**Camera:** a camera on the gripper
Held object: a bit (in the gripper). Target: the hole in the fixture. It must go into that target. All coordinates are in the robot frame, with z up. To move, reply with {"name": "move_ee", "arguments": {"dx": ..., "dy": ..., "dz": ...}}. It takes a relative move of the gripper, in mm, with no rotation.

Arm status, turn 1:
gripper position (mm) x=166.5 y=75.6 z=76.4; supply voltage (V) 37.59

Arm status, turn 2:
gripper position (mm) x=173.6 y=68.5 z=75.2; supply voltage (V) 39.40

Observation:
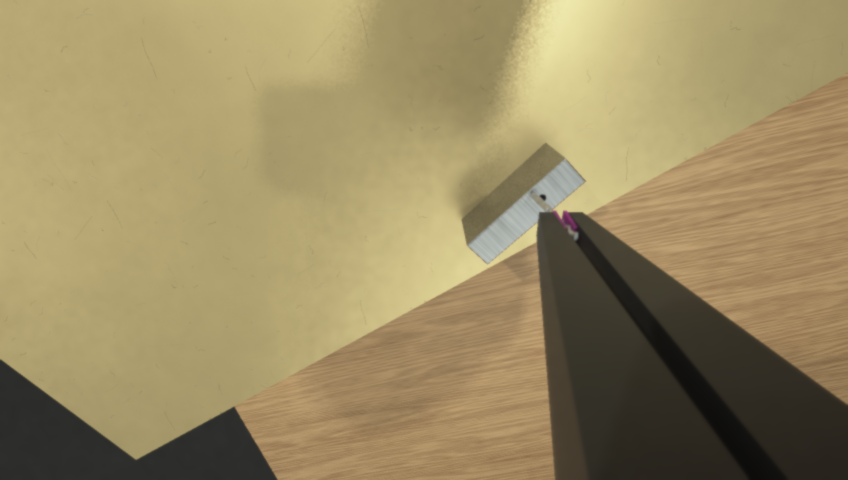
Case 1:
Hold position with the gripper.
{"name": "move_ee", "arguments": {"dx": 0.0, "dy": 0.0, "dz": 0.0}}

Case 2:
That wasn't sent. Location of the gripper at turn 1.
x=166.5 y=75.6 z=76.4

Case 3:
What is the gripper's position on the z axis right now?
75.2 mm

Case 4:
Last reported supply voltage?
39.40 V
